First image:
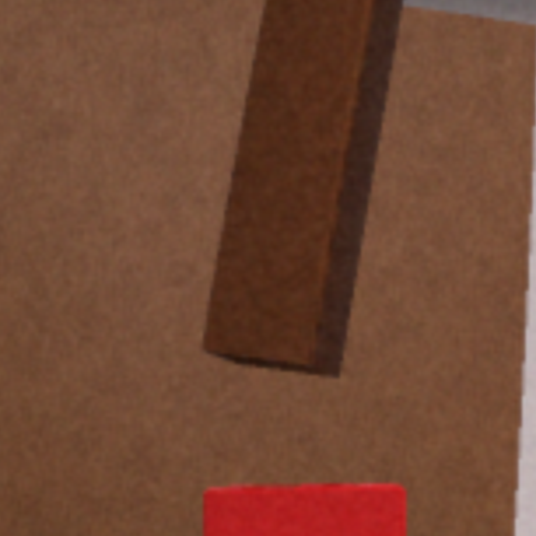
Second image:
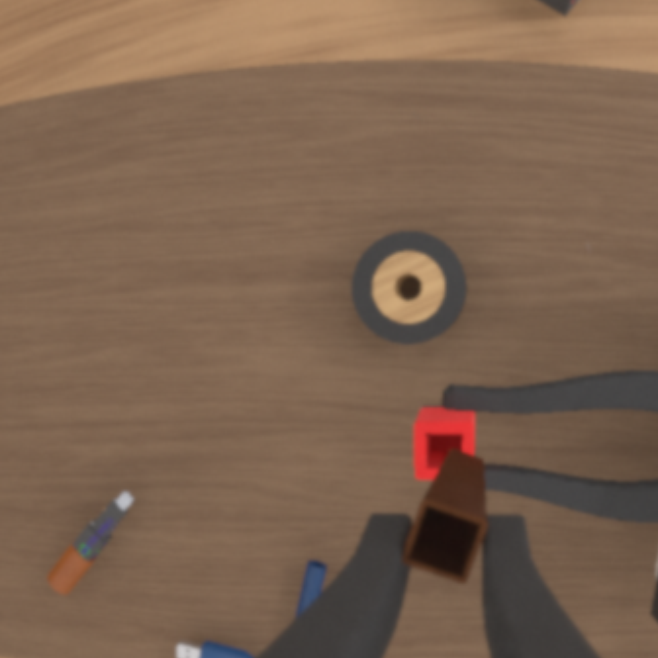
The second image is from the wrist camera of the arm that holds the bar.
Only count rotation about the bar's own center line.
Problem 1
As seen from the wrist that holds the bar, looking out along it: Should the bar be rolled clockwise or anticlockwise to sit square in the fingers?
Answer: Anticlockwise
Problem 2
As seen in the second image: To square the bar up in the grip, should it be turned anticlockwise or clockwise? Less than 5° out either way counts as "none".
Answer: Anticlockwise
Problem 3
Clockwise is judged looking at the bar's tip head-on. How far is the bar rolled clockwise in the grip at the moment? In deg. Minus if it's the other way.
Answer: -19
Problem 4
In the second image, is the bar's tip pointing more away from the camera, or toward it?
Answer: Away
